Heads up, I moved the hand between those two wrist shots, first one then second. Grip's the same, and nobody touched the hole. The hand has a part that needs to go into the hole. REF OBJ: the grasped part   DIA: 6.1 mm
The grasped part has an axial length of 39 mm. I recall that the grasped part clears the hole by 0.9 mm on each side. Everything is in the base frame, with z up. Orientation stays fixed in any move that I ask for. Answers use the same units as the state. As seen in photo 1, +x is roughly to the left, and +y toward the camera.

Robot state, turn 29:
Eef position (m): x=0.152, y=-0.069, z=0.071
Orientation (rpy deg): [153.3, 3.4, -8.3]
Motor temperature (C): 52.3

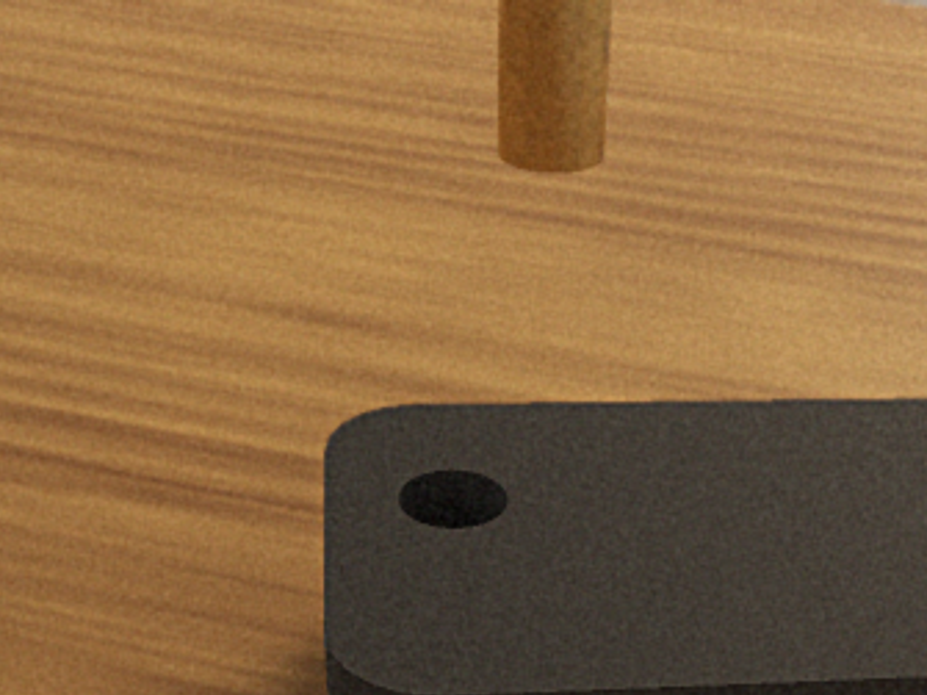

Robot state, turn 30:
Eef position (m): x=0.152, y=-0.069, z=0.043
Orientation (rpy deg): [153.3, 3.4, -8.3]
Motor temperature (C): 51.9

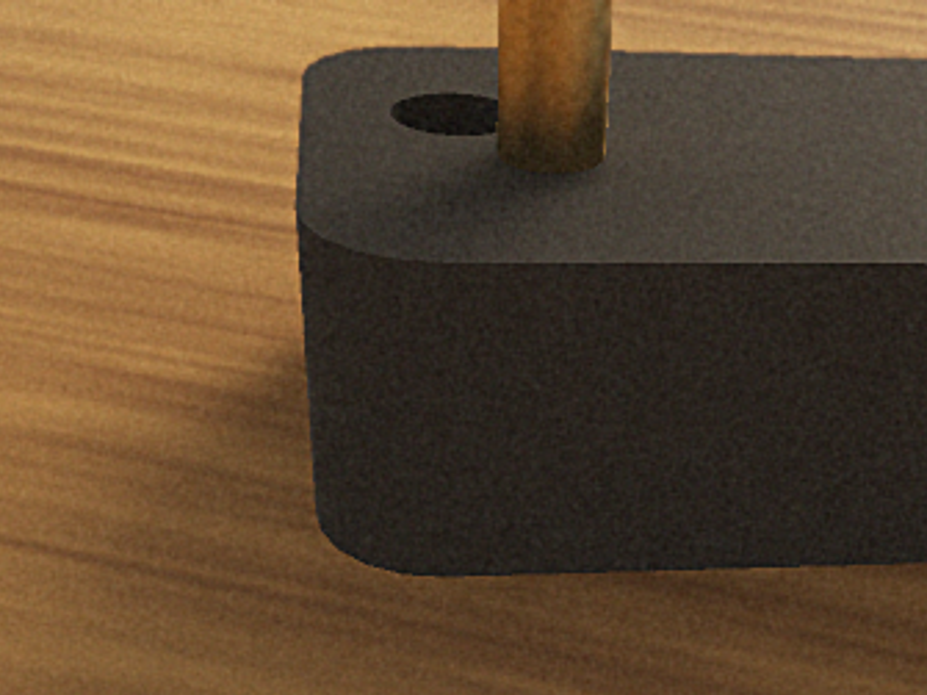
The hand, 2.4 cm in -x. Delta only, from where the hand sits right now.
x=-0.024, y=0.000, z=0.000

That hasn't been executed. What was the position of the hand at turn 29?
x=0.152, y=-0.069, z=0.071

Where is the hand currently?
x=0.152, y=-0.069, z=0.043
